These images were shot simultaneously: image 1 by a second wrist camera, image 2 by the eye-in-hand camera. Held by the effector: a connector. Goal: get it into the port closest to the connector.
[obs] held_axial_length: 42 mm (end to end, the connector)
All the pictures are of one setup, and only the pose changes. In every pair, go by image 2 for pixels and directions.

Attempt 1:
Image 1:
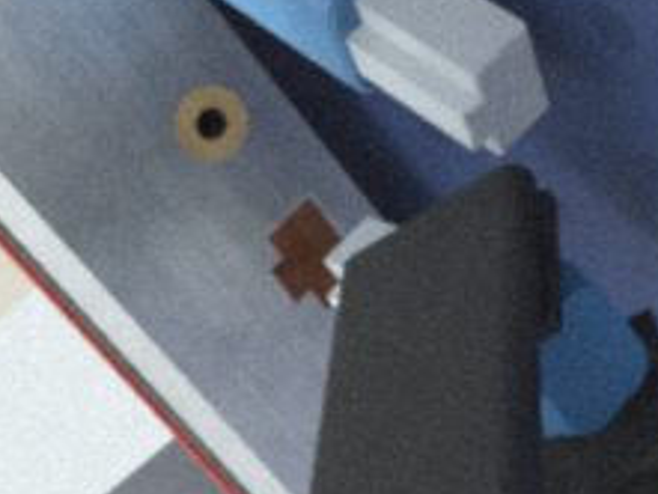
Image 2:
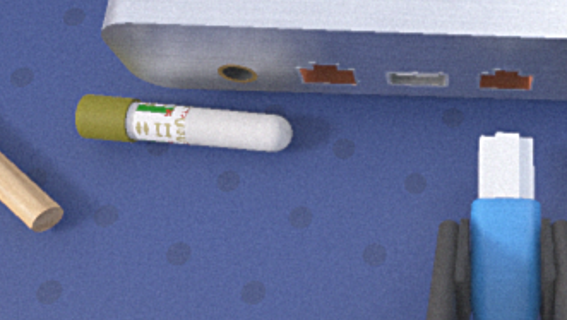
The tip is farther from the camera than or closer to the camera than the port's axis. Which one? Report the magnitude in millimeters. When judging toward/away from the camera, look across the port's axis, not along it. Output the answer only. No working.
0.0 mm
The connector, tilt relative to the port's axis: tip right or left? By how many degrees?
right, 0.1°
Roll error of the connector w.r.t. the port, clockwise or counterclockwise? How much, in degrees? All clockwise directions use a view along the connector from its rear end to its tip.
0.0°

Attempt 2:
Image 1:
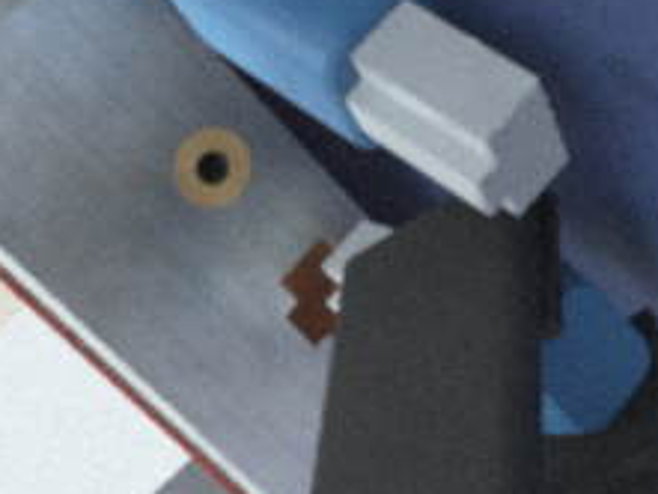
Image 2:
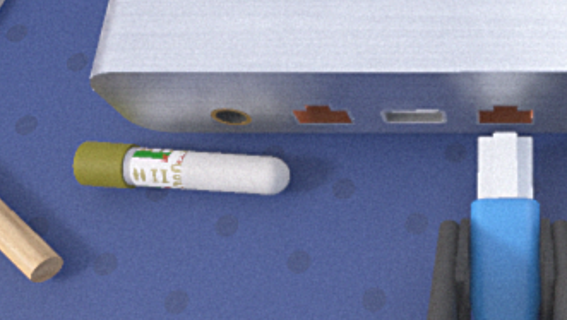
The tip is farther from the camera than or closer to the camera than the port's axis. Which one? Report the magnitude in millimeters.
farther, 3.6 mm
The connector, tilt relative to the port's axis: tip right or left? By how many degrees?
left, 0.1°
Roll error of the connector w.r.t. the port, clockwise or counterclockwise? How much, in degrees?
clockwise, 0.1°
